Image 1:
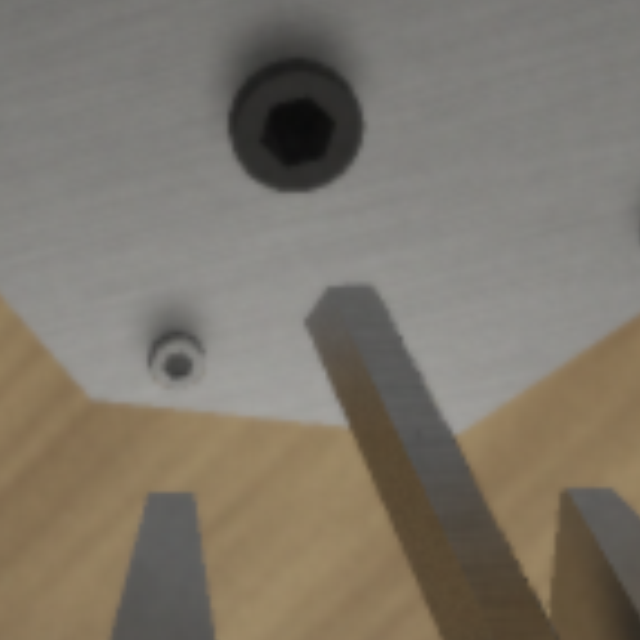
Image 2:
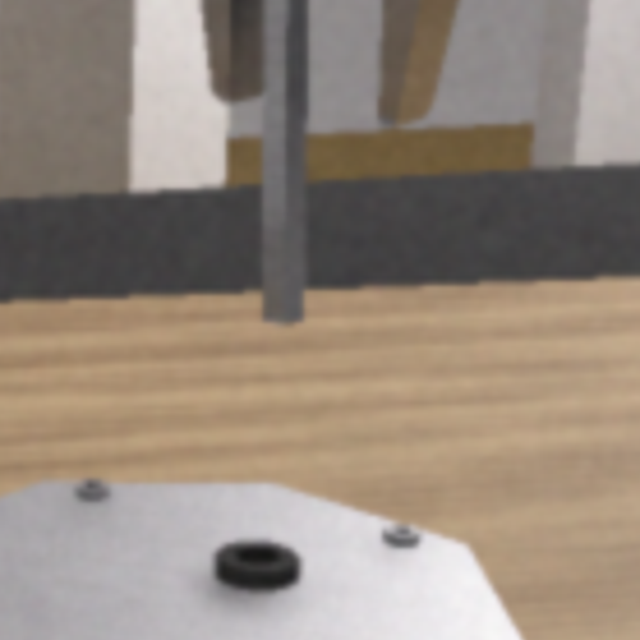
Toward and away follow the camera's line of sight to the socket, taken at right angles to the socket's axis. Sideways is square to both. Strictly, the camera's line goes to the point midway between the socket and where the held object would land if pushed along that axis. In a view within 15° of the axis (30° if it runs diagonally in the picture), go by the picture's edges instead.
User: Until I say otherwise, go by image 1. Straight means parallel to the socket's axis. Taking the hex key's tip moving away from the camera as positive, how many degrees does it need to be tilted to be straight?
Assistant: 7°
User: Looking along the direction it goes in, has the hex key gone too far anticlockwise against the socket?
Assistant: No
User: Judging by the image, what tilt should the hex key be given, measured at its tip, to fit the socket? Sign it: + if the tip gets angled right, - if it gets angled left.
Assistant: 4°
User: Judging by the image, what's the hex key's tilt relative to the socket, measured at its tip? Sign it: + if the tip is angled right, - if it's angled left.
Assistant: -4°
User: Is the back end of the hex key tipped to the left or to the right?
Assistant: right
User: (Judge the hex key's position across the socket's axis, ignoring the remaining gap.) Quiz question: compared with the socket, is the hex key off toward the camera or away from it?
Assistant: Away from it
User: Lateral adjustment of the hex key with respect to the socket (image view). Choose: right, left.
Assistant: Right
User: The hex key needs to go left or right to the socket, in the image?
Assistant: Right
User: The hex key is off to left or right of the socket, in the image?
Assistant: Left
